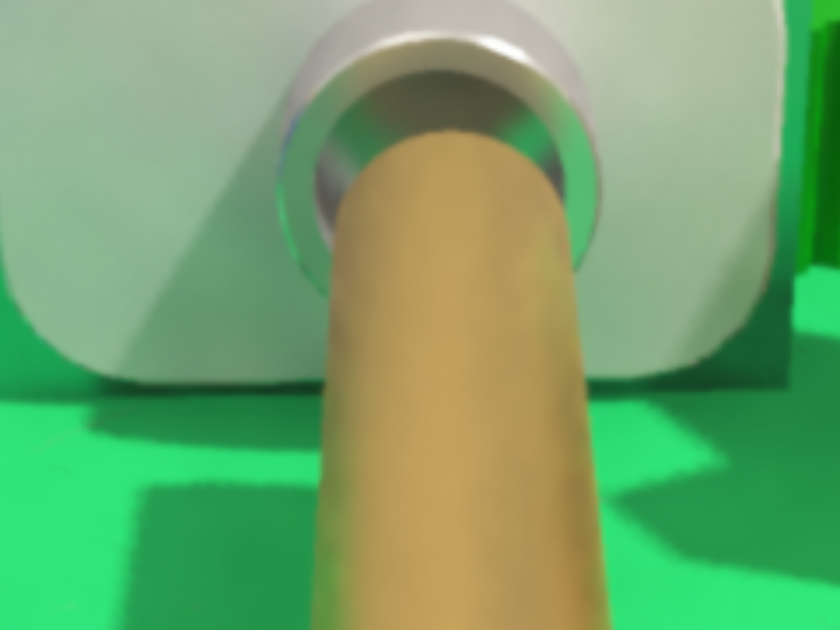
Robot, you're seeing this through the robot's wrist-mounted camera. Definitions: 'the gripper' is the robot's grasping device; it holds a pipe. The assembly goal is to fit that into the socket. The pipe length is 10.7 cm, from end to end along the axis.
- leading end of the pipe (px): [451, 246]
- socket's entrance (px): [439, 194]
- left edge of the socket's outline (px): [313, 194]
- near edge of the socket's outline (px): [438, 70]
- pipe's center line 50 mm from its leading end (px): [459, 555]
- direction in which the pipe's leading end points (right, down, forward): [-0.03, -0.59, 0.81]
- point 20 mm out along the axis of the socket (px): [440, 296]
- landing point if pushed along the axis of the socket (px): [450, 195]
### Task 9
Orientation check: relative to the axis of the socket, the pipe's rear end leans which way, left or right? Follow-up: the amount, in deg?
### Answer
0°
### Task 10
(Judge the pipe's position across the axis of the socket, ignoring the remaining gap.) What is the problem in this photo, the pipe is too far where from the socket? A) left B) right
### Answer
B
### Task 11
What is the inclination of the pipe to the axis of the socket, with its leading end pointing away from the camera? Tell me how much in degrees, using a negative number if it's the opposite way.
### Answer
0
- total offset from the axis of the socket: 0.9 mm
